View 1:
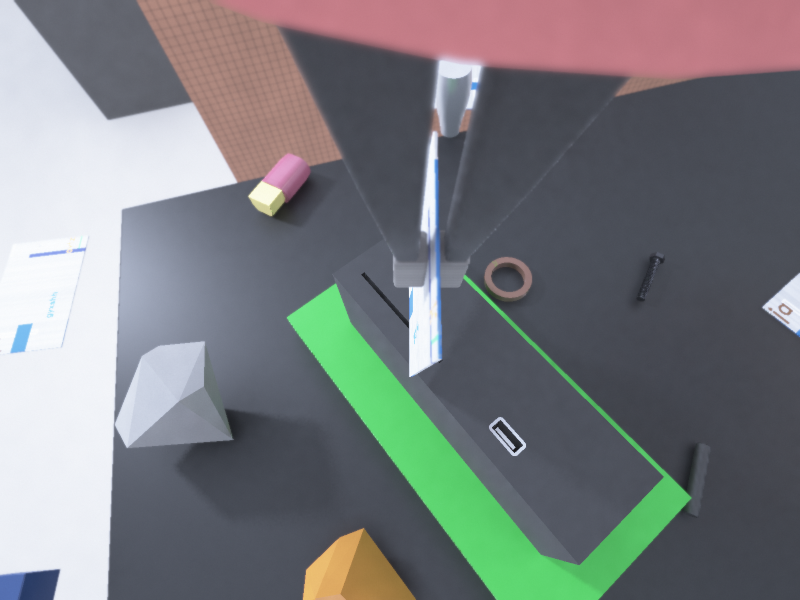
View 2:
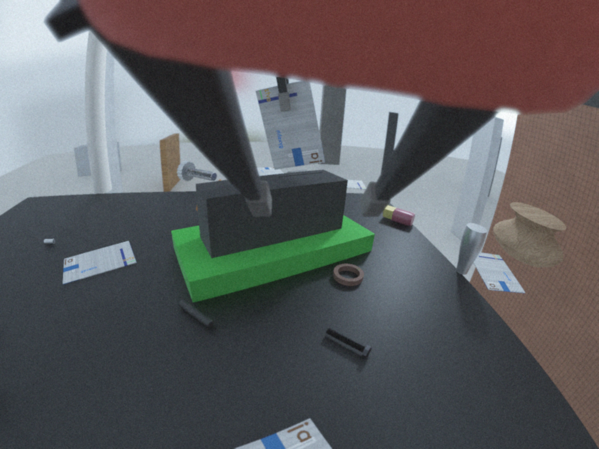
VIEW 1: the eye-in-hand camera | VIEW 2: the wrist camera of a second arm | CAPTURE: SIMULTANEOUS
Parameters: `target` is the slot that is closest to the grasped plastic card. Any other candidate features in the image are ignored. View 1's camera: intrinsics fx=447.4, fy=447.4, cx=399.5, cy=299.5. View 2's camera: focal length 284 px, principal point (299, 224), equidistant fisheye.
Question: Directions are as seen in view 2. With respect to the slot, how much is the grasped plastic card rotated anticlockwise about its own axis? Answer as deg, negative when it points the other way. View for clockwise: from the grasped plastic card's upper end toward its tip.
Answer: -38.4

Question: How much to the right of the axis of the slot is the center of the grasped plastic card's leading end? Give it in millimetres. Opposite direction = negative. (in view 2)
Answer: -3.3

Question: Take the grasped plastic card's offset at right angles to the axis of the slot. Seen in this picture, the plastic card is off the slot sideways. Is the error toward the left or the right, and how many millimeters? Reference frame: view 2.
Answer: Toward the left, 3.3 mm

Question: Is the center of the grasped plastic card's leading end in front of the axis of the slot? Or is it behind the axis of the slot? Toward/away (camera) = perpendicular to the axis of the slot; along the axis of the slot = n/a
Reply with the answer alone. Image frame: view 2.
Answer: in front

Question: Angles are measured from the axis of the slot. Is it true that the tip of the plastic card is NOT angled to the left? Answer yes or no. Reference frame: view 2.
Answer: yes

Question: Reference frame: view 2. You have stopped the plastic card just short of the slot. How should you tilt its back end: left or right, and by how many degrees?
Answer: Right, 14.8°

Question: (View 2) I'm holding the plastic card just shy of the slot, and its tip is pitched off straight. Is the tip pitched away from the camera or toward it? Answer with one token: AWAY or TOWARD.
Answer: AWAY

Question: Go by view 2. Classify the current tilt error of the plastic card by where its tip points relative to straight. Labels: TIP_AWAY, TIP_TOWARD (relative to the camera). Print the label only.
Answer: TIP_AWAY
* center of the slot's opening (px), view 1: (399, 315)
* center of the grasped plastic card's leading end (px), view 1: (410, 310)
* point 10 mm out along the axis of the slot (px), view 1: (398, 305)
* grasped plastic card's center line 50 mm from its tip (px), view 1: (422, 279)
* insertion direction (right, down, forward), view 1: [0.05, 0.45, 0.89]
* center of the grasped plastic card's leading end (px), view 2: (299, 166)
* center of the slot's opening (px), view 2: (301, 174)
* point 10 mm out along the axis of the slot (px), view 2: (302, 165)
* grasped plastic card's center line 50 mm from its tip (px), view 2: (289, 119)
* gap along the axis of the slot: 10.3 mm
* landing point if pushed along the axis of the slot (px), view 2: (298, 175)
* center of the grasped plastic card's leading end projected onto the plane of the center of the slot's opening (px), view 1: (411, 320)

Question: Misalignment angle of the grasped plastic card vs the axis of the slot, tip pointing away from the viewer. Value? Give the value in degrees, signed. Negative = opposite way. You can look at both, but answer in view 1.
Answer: 14.7

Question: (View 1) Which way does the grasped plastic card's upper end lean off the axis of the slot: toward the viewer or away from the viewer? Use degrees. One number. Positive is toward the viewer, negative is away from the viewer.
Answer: 14.7
